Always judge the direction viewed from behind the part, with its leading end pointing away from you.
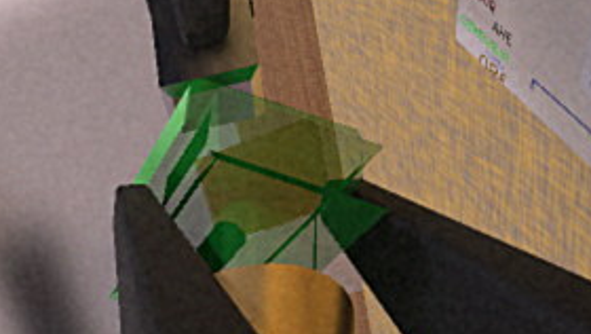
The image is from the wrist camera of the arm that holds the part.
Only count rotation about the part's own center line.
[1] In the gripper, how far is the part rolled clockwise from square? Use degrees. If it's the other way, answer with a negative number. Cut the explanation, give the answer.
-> 13
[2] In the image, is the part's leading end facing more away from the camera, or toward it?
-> away
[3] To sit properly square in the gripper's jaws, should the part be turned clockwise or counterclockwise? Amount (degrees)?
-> 13° counterclockwise
